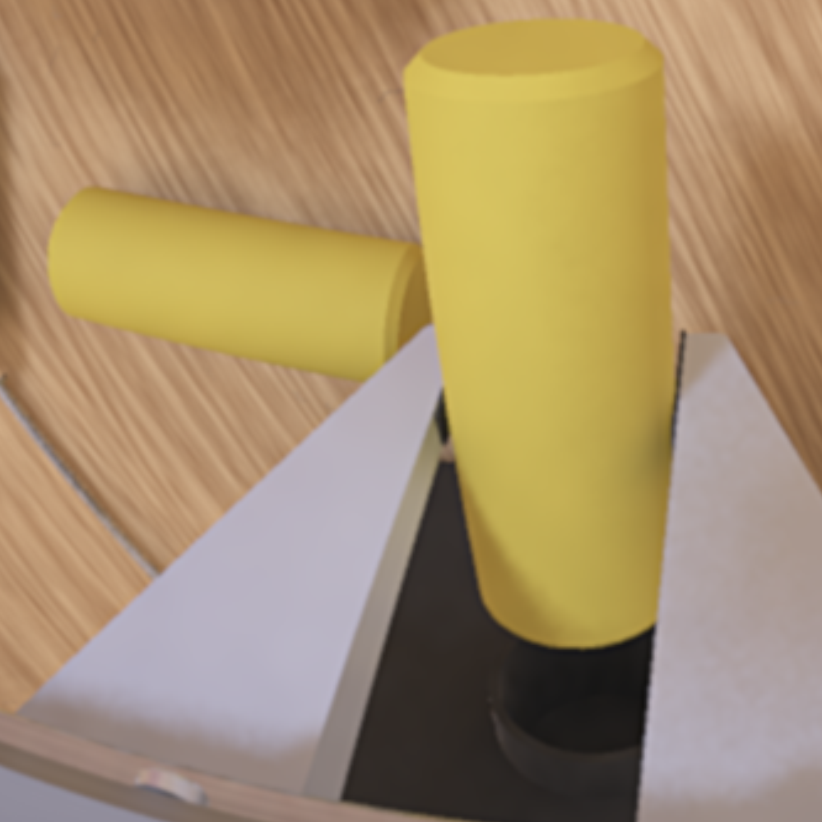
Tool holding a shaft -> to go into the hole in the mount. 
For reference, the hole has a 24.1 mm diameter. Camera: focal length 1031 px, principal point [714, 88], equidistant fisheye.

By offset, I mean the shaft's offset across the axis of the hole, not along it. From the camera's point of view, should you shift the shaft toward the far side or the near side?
The near side

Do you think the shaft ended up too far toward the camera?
No
